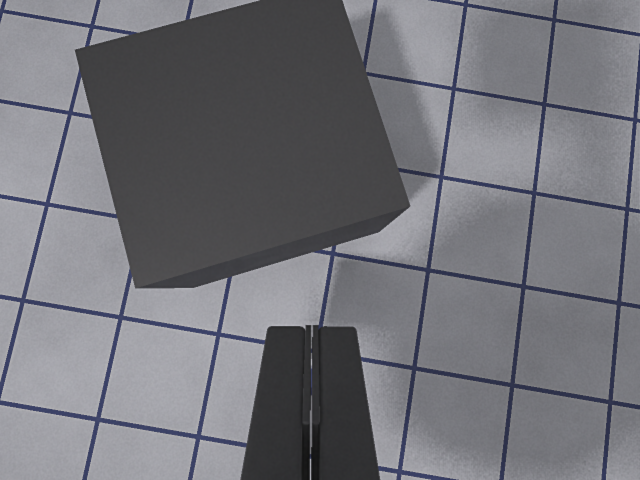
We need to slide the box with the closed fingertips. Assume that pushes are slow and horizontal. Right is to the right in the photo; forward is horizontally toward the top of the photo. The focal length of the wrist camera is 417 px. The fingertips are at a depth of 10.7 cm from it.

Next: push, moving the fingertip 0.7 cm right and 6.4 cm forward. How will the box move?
It slides, and turns counterclockwise by about 40° (seen from above).

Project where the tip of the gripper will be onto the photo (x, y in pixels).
(339, 118)

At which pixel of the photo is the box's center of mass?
(253, 157)

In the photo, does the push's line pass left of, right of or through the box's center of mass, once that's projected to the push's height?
Right of it
